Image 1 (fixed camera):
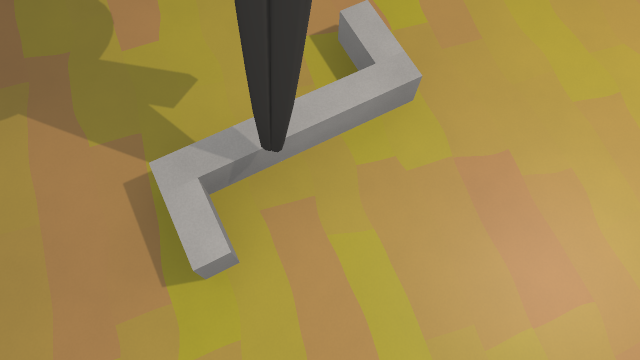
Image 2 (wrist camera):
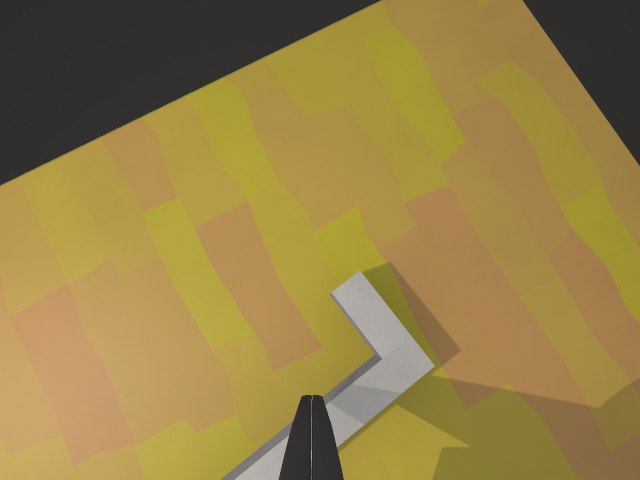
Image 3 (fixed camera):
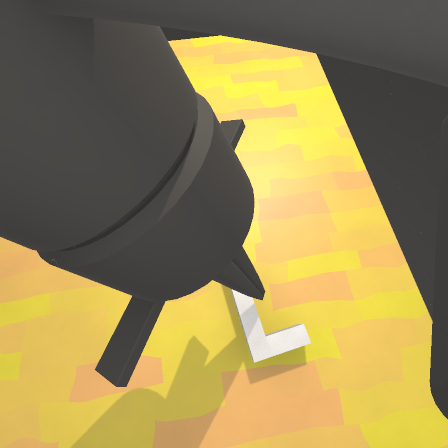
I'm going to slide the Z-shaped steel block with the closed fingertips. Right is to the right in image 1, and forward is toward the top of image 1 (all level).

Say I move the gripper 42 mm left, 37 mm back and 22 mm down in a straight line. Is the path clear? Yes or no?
No
